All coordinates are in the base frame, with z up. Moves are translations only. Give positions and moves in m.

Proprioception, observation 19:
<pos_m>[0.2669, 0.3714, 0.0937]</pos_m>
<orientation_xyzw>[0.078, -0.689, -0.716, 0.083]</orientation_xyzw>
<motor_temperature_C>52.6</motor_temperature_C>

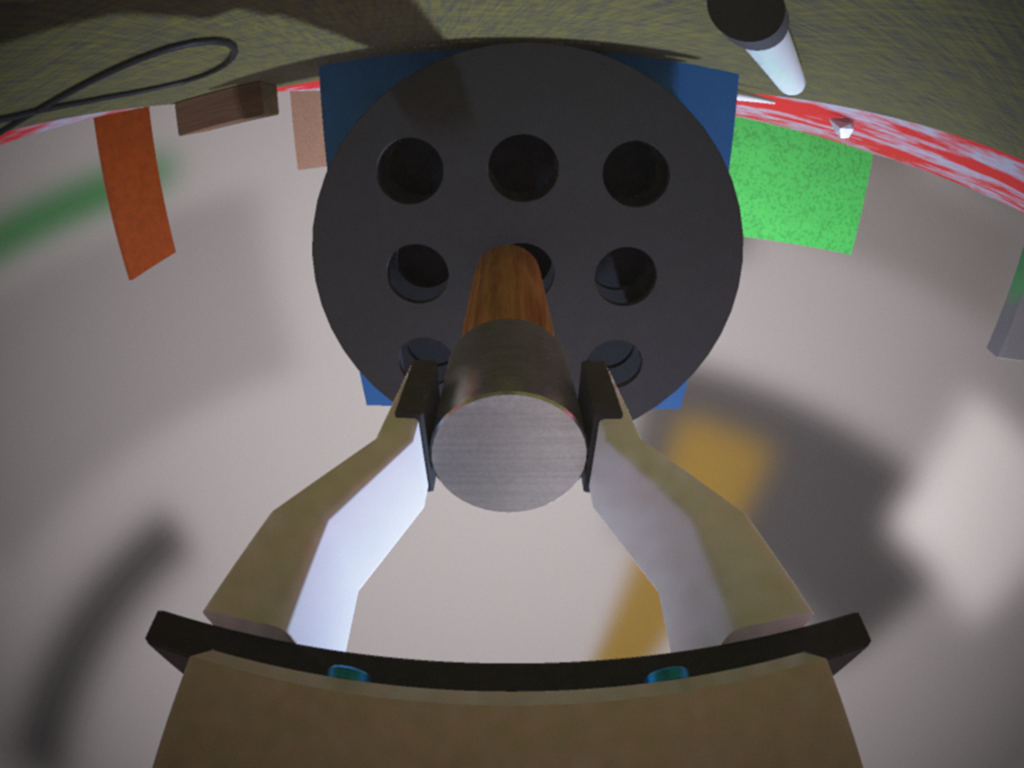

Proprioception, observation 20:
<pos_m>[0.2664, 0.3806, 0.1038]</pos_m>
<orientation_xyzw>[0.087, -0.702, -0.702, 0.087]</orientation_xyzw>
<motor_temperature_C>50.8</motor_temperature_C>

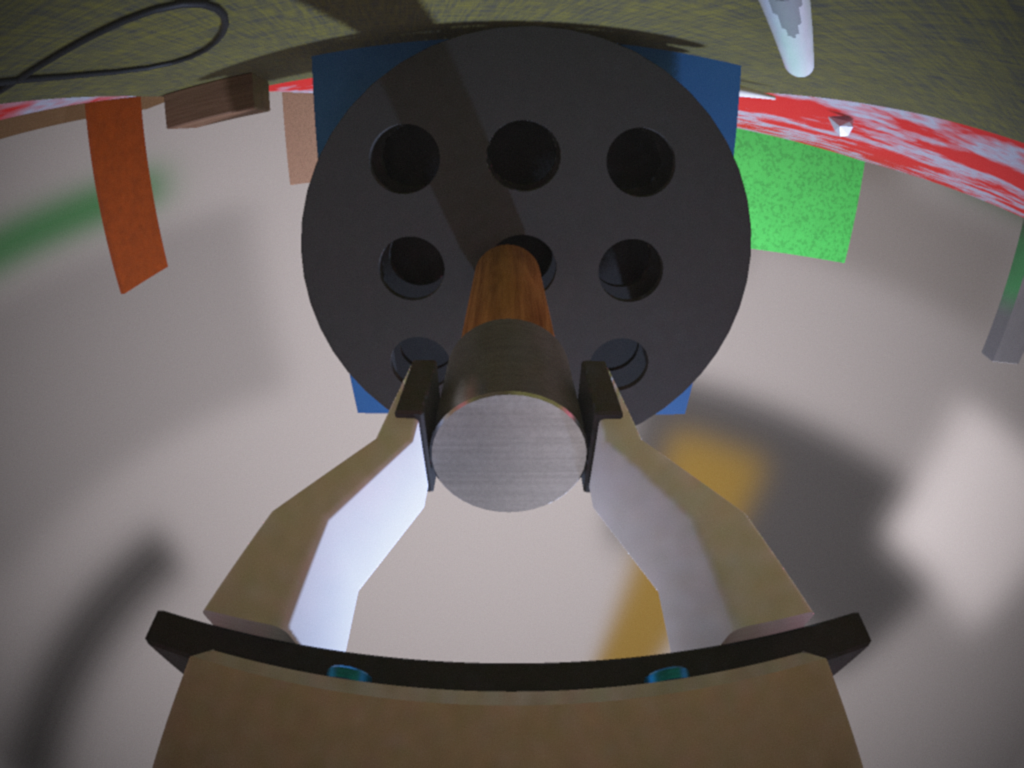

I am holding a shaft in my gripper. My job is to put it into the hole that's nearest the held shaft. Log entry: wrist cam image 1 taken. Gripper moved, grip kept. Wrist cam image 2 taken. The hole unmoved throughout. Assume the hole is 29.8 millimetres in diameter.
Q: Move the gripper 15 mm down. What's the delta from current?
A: [0.0000, 0.0000, -0.0150]
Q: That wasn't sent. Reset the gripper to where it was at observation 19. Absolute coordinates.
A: [0.2669, 0.3714, 0.0937]
